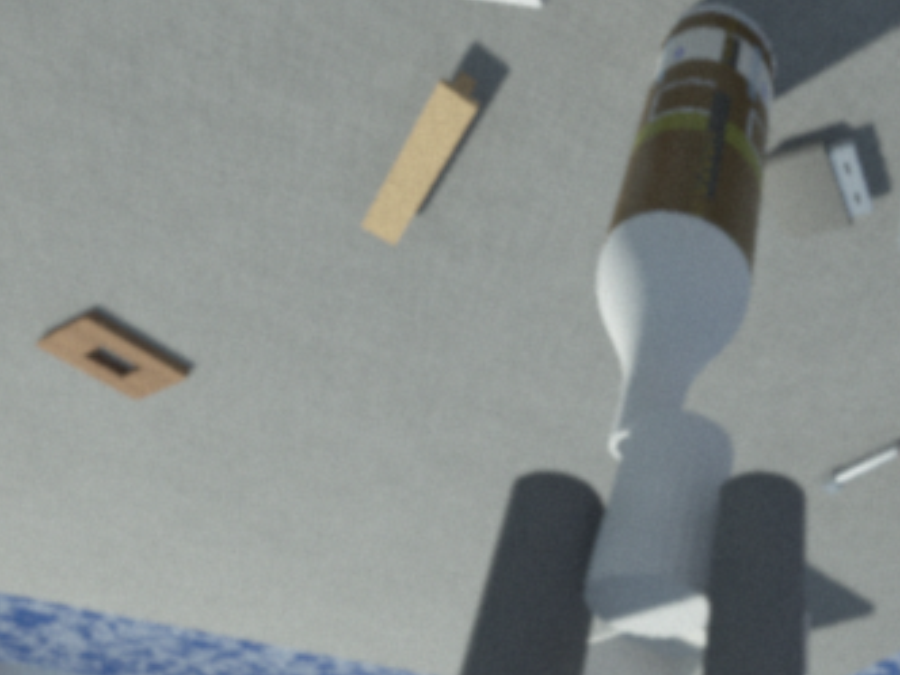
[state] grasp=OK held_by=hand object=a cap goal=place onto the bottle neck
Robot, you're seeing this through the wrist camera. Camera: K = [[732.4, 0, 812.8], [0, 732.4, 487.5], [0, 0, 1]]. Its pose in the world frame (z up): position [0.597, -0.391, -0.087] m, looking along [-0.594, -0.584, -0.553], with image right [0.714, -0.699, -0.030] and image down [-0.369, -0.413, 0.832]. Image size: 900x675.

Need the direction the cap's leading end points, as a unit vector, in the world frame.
[-0.05, -0.08, -1.00]
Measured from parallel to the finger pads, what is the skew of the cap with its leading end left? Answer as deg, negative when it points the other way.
-2
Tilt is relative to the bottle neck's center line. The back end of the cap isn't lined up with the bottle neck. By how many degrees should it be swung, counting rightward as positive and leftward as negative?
+2°
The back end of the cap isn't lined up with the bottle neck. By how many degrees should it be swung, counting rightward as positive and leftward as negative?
+2°
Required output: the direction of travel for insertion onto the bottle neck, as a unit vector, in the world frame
[0.00, 0.00, -1.00]
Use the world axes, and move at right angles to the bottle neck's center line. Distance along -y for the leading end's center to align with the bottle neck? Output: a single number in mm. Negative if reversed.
+0.8
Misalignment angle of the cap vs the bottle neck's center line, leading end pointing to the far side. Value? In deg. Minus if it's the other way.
+5
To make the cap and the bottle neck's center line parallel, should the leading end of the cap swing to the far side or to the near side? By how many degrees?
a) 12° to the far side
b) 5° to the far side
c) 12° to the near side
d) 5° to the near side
d
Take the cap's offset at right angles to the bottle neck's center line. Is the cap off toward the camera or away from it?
toward
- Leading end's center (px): (681, 446)
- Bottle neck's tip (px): (642, 450)
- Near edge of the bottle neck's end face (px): (645, 431)
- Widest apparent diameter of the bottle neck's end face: 67 px
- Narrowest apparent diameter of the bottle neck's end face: 37 px
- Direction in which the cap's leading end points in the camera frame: [0.04, -0.78, 0.63]
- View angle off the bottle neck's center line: 55°
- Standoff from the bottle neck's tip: 6.2 mm
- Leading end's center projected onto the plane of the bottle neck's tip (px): (686, 415)
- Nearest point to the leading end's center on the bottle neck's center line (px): (637, 480)
